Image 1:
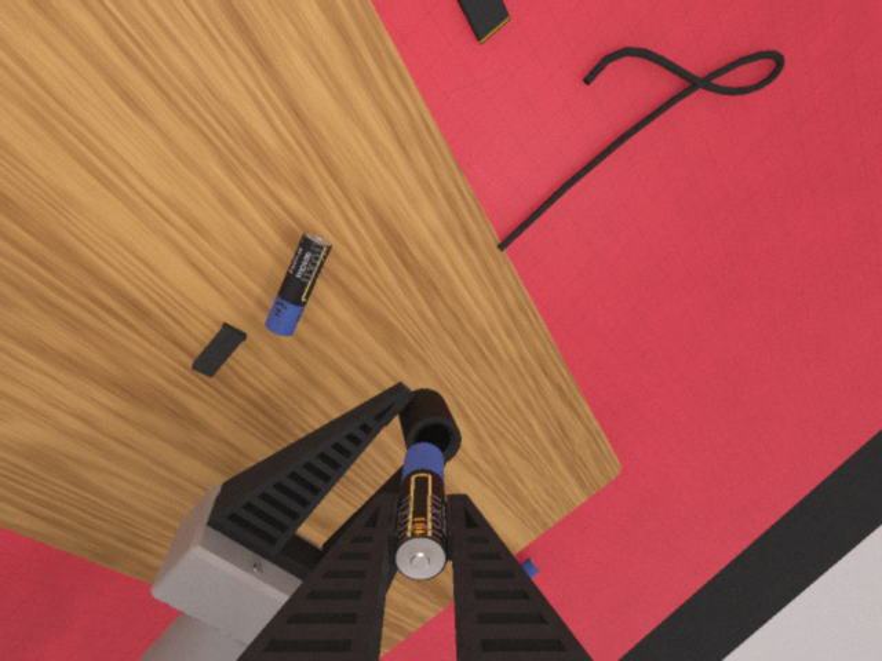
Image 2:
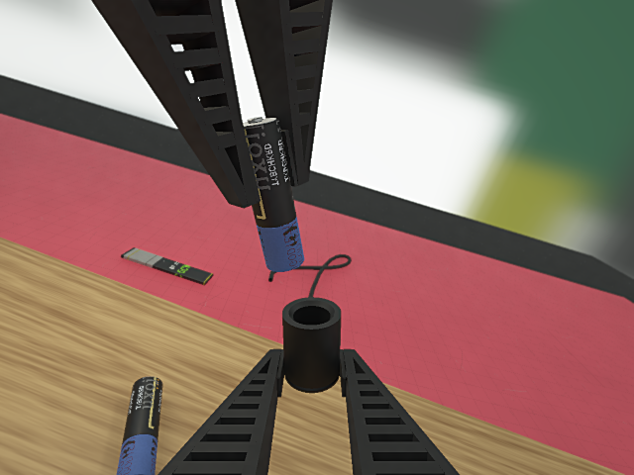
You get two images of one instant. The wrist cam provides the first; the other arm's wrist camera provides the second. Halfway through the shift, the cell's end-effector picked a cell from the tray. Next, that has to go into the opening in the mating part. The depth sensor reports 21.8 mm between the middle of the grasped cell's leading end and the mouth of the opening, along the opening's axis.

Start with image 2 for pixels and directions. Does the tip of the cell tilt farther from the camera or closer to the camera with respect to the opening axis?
farther
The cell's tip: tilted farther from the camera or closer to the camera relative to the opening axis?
farther
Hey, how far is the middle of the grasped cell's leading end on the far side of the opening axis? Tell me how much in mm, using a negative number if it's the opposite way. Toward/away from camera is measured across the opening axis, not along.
-0.8
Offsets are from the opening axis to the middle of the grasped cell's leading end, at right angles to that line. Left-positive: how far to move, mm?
-9.6 mm
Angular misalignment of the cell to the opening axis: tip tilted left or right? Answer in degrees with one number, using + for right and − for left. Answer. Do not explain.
8.6
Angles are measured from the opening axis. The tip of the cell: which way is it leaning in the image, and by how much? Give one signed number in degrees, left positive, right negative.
-8.6°
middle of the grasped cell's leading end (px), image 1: (423, 460)
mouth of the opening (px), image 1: (433, 442)
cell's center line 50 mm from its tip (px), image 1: (420, 558)
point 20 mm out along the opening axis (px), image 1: (443, 468)
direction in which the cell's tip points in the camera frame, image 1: [-0.02, -0.26, 0.97]
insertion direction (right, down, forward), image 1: [-0.19, -0.28, 0.94]
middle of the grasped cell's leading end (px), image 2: (285, 262)
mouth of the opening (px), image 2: (311, 311)
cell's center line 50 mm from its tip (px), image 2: (255, 122)
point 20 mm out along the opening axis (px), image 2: (311, 265)
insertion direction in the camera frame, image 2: [0.00, 0.94, 0.34]
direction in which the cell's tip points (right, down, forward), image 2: [0.14, 0.89, 0.43]
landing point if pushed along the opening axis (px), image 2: (287, 313)
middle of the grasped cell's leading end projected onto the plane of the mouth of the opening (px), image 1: (415, 431)
